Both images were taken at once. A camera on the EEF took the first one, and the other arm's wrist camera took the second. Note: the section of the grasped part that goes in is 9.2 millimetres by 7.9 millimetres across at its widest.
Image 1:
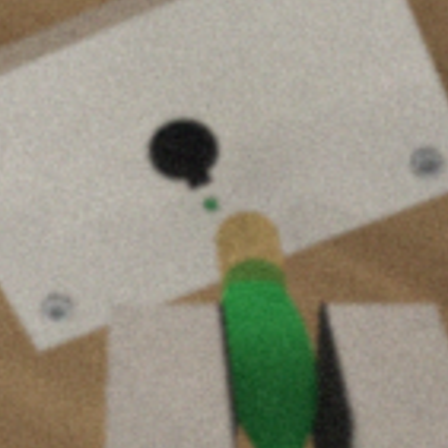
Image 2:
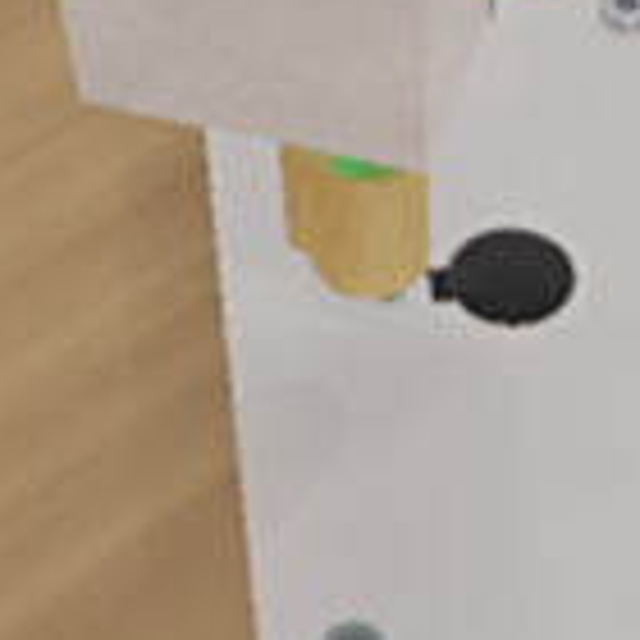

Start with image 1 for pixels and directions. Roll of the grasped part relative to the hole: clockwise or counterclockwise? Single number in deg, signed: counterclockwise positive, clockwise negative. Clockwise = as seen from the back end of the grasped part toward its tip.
-25.0
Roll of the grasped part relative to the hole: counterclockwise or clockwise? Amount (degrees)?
Clockwise, 25.0°
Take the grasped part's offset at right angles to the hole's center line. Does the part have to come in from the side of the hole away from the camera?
Yes
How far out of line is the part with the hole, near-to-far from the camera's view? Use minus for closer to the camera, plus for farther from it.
+8.7 mm
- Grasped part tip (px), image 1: [246, 237]
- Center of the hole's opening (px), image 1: [183, 150]
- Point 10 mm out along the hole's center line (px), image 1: [186, 189]
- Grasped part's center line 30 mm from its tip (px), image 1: [271, 392]
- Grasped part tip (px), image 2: [369, 255]
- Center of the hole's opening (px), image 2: [511, 276]
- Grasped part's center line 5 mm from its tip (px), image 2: [367, 203]
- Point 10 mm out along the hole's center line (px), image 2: [515, 179]
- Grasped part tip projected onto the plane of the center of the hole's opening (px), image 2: [372, 335]
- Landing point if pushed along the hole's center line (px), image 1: [241, 203]
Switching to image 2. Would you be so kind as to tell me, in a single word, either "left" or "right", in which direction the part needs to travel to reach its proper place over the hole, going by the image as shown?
right
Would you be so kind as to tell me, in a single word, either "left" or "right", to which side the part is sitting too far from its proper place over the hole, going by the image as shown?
left
